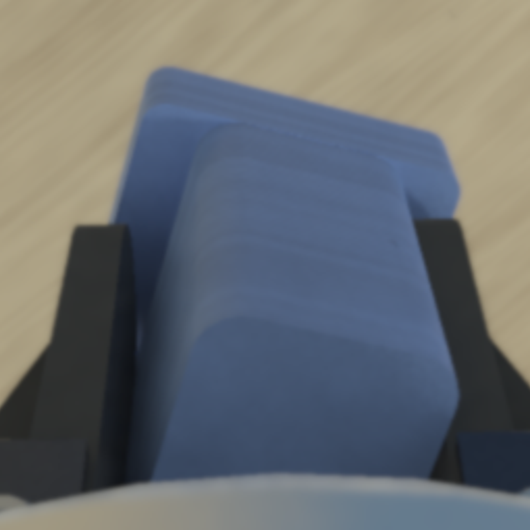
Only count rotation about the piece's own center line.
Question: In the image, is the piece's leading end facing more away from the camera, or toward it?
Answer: away
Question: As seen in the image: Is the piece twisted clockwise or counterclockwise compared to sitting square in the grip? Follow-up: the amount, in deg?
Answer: 17° clockwise
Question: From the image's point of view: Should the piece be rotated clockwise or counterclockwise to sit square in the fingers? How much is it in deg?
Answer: 17° counterclockwise
